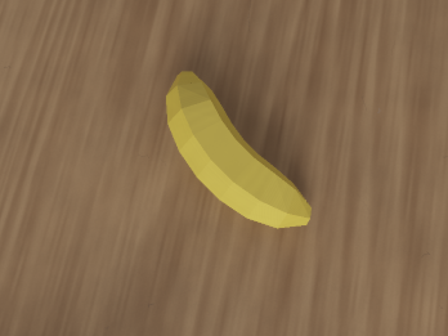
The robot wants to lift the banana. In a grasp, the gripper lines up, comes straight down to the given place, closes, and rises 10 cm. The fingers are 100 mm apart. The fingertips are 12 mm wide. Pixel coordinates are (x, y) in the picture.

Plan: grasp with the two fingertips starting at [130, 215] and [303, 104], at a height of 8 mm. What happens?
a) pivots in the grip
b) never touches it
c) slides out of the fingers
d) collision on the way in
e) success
e
